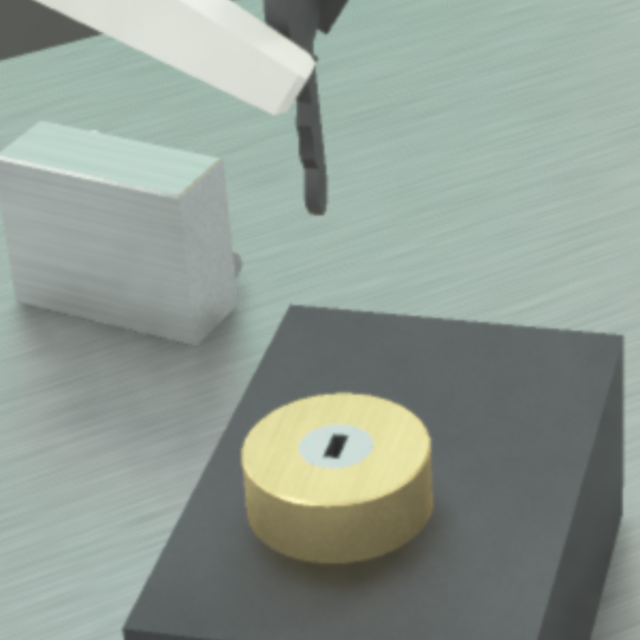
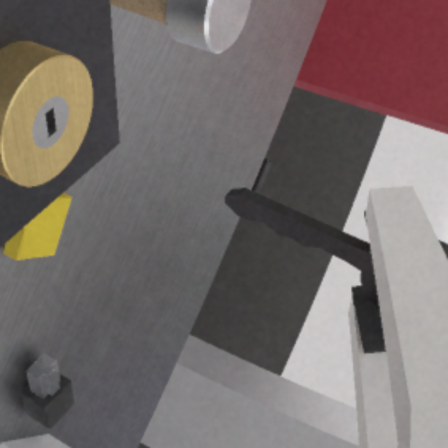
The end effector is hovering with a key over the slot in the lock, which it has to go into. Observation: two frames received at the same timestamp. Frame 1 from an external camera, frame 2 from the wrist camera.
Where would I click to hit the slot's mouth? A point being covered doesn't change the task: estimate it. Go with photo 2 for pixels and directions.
[50, 122]
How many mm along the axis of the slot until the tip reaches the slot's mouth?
44 mm
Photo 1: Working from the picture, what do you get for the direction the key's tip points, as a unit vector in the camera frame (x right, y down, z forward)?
[0.05, 0.80, 0.60]
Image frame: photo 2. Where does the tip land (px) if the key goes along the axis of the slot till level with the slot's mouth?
[51, 123]
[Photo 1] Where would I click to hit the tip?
[318, 211]
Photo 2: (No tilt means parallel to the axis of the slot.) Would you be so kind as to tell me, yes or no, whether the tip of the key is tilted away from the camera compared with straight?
No
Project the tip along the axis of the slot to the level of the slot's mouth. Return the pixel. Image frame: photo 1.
[336, 446]
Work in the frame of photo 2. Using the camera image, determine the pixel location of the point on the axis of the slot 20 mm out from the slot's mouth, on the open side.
[124, 153]
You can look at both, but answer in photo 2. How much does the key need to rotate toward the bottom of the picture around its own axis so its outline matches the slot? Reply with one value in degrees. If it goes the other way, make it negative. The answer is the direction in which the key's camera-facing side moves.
-2
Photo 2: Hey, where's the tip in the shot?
[227, 195]
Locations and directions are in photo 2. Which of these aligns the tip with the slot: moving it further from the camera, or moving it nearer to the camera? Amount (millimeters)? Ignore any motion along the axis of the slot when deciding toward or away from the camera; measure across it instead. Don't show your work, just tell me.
0 mm
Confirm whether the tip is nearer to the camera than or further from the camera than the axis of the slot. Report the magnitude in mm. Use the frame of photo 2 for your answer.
0 mm
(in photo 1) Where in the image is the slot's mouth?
[336, 446]
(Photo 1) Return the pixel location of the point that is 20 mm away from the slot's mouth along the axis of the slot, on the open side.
[328, 343]
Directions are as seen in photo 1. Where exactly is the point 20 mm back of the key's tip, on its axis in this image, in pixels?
[305, 99]
